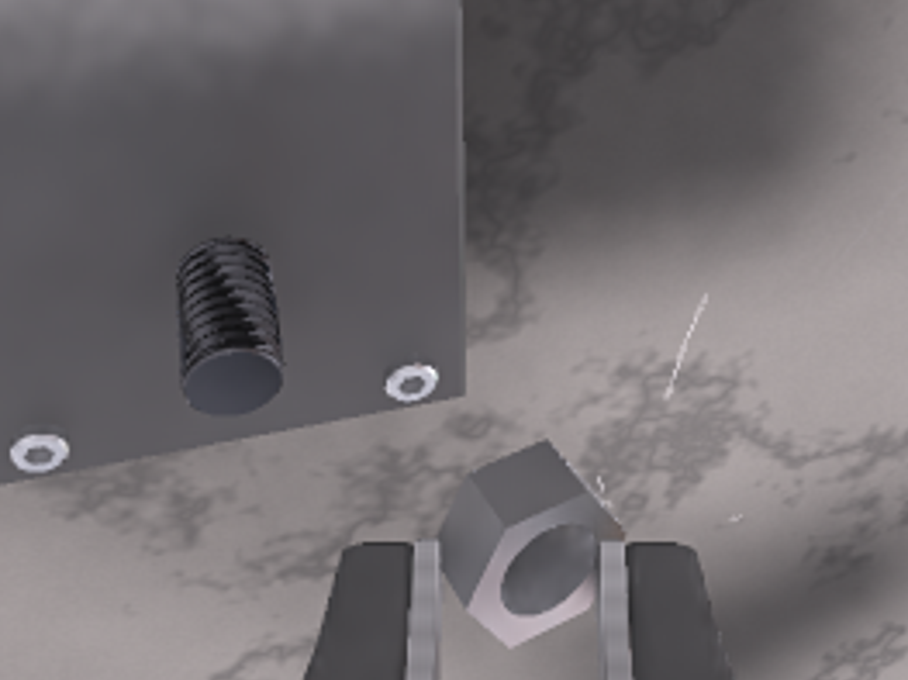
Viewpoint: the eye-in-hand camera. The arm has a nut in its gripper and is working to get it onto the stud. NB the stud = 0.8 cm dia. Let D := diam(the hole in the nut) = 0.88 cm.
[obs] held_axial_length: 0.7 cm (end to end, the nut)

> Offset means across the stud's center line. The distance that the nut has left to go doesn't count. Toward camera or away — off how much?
17.5 mm away from the camera.
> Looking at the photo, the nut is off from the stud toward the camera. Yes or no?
No
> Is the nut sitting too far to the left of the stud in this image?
No
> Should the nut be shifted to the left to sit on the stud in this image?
Yes
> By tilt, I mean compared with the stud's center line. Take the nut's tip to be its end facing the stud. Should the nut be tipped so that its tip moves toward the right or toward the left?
Its tip should move toward the right.
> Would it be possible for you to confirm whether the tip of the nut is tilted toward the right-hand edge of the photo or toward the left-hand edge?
It is tilted toward the left-hand edge.
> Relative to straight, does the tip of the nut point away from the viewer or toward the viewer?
away
